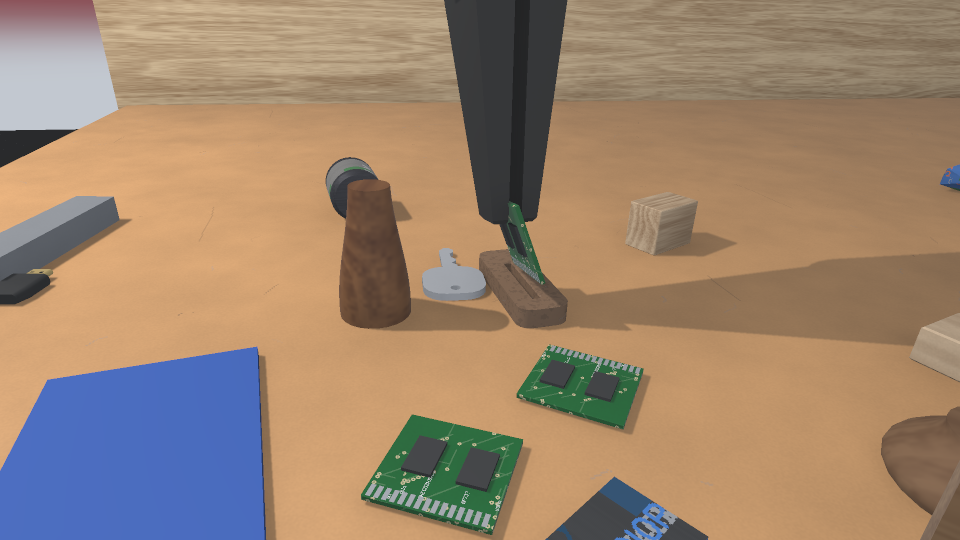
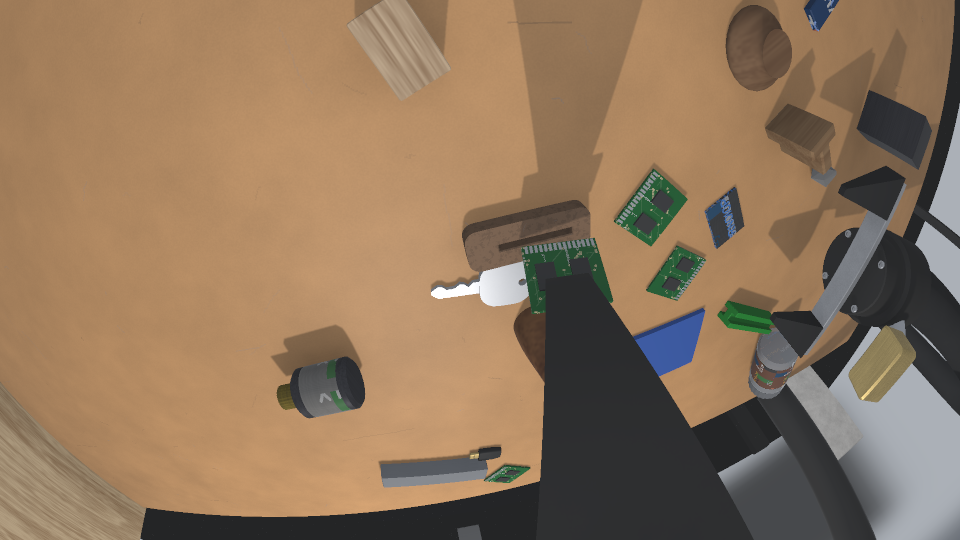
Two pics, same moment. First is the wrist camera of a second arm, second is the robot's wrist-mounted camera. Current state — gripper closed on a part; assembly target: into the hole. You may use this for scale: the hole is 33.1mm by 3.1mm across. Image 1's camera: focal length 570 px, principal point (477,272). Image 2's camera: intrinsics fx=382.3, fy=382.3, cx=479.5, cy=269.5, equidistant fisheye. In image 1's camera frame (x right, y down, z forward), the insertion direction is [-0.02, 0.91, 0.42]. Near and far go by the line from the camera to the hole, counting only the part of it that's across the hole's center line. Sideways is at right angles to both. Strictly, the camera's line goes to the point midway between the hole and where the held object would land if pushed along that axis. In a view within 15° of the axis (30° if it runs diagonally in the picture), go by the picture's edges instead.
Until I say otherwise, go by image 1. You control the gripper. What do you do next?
Swing the part's rear end 21.5° right, pivoting on its leading end. Shift the part 3 mm left and 7 mm farther from the camera. Then guide it straight in.
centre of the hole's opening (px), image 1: (521,279)
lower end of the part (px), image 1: (528,272)
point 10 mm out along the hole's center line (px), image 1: (522,255)
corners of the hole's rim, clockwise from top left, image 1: (504,262), (511,262), (540,297), (533,298)
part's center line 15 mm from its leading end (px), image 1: (516,237)
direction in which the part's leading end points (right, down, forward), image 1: [0.34, 0.88, 0.34]
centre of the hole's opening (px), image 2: (536,239)
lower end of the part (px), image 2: (558,243)
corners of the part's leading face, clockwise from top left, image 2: (520,246), (594,237), (594,239), (520,248)
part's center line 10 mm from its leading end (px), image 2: (562,262)
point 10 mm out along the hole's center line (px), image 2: (544,251)
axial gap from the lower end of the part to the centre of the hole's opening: 6 mm
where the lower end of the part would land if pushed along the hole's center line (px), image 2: (553,235)
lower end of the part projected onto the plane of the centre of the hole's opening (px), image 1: (527,287)
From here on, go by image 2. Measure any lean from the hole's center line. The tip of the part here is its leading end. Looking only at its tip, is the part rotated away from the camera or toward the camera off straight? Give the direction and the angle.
Toward the camera, 14.3°
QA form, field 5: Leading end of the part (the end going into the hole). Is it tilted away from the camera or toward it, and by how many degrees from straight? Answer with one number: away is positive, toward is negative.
-14.3°
